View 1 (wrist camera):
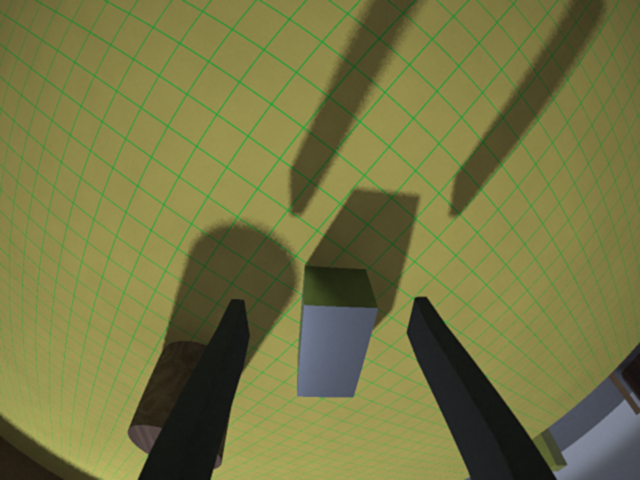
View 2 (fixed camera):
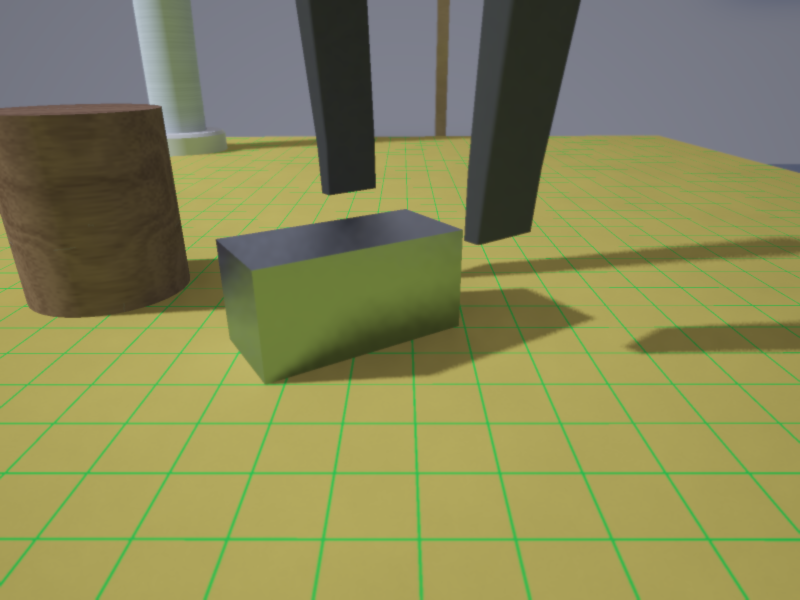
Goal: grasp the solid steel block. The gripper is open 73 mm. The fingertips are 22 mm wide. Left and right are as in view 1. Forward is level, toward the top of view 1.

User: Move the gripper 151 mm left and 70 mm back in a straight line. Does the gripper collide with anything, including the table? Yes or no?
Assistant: Yes
